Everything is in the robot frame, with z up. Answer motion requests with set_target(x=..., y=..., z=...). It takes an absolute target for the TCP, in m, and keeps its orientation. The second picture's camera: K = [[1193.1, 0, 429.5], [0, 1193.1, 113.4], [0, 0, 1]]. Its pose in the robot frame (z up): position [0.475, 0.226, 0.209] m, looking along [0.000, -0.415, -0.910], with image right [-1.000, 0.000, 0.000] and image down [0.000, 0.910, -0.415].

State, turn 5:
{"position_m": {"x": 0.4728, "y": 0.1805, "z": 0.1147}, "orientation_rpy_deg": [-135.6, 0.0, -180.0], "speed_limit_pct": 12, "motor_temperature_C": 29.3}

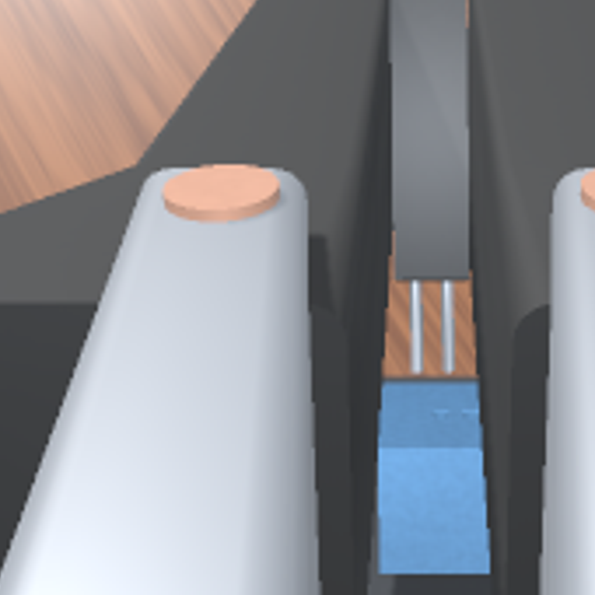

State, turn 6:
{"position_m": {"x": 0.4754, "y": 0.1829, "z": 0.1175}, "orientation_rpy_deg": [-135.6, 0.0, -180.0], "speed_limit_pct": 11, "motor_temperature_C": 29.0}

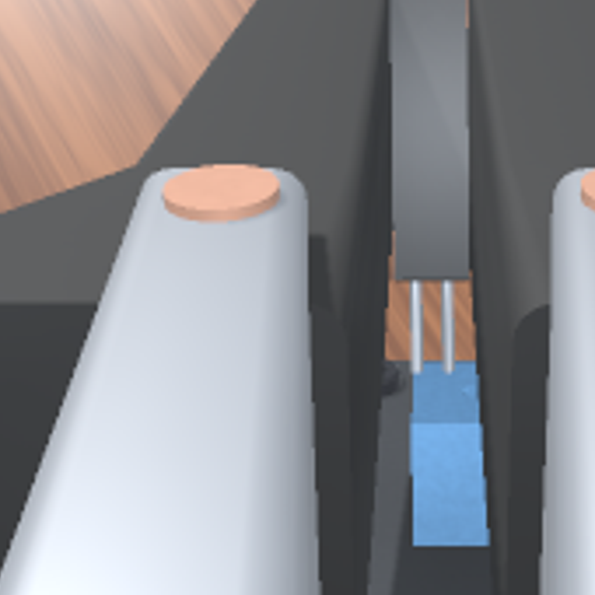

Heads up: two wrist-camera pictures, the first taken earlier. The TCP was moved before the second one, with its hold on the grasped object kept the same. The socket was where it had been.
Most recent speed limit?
11%
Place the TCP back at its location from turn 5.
set_target(x=0.4728, y=0.1805, z=0.1147)
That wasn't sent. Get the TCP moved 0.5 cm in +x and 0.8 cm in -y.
set_target(x=0.4804, y=0.1749, z=0.1175)
